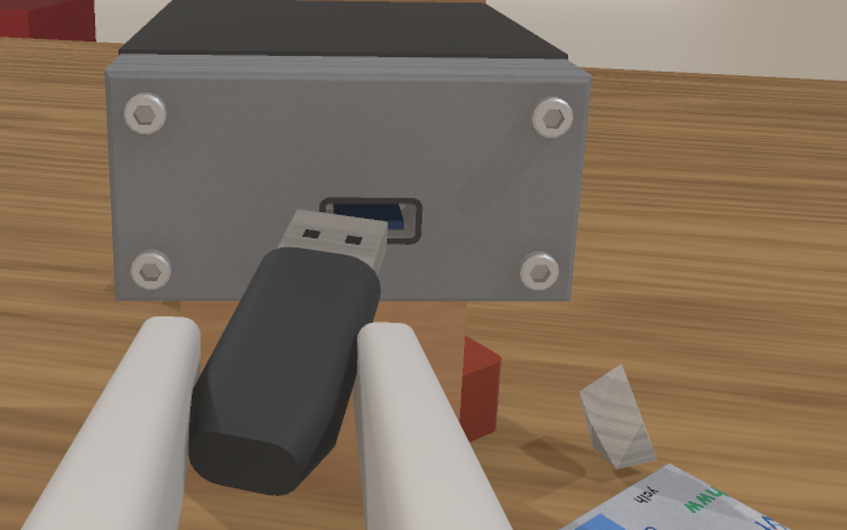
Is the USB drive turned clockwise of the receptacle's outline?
Yes.
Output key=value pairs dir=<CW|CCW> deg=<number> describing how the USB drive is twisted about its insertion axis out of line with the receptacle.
dir=CW deg=2
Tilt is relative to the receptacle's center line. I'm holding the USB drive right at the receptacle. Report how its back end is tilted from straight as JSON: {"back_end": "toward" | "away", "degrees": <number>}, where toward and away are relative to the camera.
{"back_end": "away", "degrees": 8}
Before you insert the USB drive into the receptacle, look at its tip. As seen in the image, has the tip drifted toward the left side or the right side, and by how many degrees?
The right side, 16 degrees
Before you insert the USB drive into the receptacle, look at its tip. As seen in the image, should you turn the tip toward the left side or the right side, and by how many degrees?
The left side, 16 degrees
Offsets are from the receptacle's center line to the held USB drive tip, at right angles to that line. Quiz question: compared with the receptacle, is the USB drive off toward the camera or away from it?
Toward it
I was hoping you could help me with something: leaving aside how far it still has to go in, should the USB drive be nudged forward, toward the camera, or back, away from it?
back
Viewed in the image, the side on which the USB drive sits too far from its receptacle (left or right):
Left
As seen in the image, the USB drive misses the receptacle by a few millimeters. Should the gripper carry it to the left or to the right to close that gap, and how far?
To the right, 4.0 mm
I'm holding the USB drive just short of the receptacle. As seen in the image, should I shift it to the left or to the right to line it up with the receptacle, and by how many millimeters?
To the right, 4.0 mm
